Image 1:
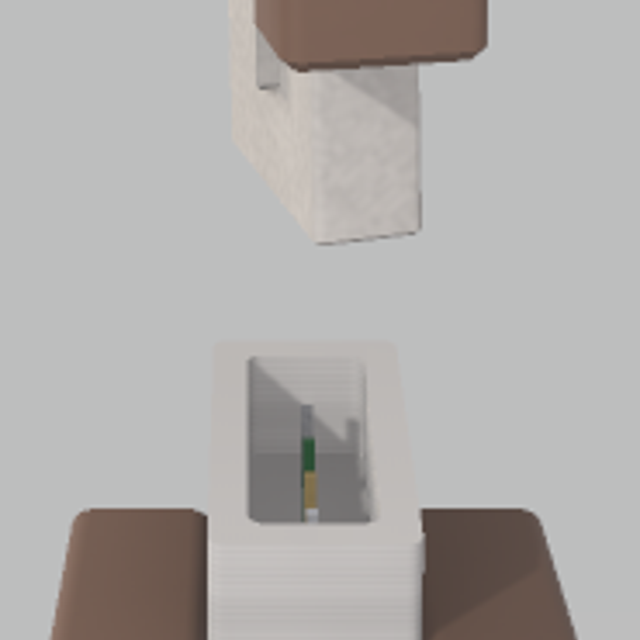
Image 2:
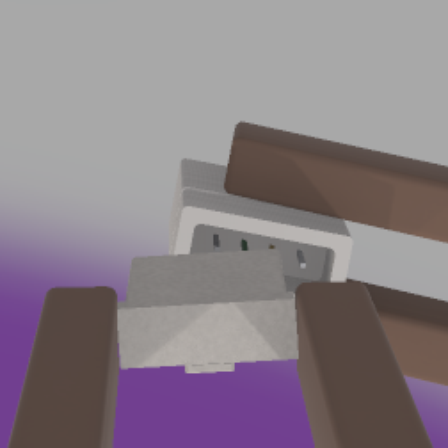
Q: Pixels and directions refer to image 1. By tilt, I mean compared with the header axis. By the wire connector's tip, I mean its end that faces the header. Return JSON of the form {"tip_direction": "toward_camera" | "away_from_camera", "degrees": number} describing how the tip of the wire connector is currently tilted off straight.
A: {"tip_direction": "toward_camera", "degrees": 2}
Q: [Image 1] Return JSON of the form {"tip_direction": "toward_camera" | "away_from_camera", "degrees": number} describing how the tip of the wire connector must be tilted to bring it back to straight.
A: {"tip_direction": "away_from_camera", "degrees": 2}
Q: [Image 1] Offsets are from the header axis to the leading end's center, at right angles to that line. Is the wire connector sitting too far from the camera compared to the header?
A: Yes
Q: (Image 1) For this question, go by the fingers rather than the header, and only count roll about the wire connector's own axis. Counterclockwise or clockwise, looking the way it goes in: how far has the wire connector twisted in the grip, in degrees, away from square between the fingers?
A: counterclockwise, 3 degrees
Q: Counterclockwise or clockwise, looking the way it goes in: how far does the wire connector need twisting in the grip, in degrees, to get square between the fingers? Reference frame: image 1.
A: clockwise, 3 degrees
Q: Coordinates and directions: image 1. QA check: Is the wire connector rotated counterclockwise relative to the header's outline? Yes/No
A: Yes
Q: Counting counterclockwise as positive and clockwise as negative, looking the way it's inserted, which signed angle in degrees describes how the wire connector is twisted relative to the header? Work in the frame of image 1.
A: 15°
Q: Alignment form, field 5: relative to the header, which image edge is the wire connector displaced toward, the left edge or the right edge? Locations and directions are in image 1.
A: Right edge
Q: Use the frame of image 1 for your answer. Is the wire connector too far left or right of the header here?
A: right
